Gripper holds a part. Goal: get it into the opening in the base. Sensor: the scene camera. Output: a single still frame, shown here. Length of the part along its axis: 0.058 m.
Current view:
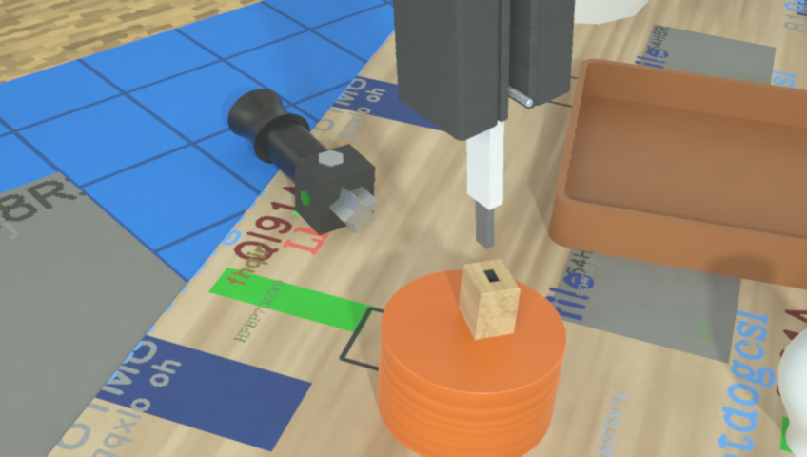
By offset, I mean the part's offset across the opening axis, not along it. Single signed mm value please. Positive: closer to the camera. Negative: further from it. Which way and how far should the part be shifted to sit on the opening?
-1.5
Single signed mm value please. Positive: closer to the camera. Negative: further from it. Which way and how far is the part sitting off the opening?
1.5
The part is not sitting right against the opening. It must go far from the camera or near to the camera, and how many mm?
Far from the camera, by 1.5 mm.
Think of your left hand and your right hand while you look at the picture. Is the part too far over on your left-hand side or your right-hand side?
It's too far over on the left-hand side.
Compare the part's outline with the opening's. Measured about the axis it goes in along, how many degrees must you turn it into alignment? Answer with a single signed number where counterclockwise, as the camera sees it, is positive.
-19 degrees
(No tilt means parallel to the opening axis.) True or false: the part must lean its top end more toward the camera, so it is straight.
False
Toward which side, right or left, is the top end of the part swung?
left
